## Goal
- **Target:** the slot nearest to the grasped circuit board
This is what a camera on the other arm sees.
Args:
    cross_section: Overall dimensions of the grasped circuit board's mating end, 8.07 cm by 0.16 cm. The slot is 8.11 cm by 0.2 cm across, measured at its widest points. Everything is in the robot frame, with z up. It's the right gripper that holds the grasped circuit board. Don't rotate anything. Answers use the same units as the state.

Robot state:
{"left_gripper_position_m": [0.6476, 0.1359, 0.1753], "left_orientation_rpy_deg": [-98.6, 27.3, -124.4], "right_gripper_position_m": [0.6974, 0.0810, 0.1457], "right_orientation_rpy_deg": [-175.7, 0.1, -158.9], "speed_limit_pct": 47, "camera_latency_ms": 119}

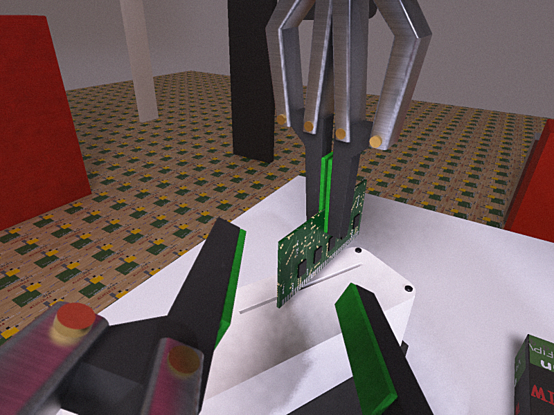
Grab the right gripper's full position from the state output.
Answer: [0.6974, 0.0810, 0.1457]
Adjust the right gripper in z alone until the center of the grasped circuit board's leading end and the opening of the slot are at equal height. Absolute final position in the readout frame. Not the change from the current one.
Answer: [0.6974, 0.0810, 0.1358]
